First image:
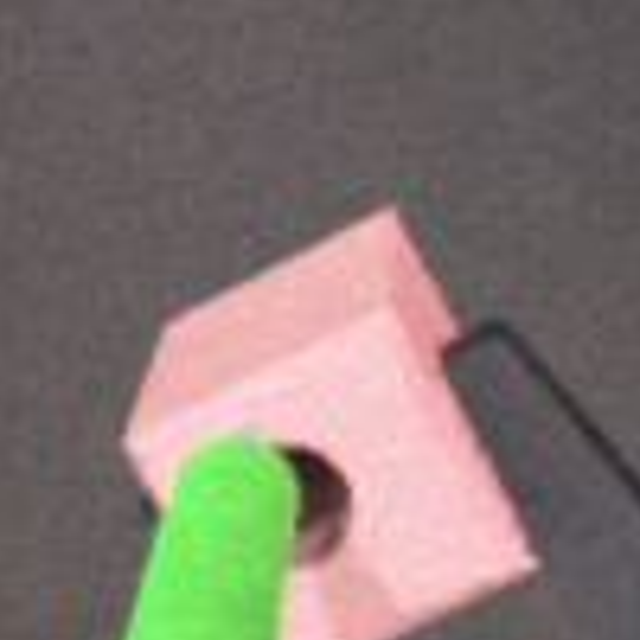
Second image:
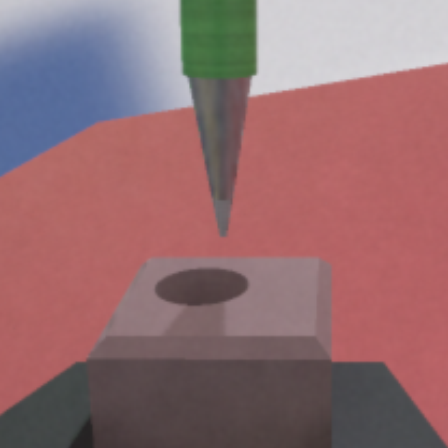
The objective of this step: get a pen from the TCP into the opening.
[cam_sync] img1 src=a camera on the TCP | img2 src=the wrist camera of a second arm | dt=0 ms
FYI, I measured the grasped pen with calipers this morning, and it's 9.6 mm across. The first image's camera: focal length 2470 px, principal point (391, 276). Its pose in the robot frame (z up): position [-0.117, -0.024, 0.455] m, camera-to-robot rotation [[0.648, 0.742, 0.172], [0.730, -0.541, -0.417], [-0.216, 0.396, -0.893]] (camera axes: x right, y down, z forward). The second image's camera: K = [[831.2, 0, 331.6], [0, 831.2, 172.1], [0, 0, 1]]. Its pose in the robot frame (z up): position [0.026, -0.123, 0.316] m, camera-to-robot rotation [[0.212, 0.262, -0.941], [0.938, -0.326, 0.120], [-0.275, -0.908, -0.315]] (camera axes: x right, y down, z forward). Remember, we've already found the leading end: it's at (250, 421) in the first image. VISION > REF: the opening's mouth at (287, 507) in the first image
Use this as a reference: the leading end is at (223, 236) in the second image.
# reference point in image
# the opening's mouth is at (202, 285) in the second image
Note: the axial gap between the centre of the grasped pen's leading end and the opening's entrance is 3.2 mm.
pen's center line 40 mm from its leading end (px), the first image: (218, 574)
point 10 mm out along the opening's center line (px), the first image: (282, 546)
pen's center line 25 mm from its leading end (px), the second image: (219, 47)
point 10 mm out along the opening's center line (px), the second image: (198, 209)
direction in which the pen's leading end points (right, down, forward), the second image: [-0.01, 0.97, 0.25]
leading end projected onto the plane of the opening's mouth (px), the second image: (224, 258)
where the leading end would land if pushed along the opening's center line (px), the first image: (252, 410)

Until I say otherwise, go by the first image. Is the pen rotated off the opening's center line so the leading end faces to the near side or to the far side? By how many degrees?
far side, 1.4°

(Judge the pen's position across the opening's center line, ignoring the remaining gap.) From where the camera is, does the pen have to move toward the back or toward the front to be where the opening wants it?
back

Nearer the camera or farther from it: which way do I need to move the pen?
Farther from it.
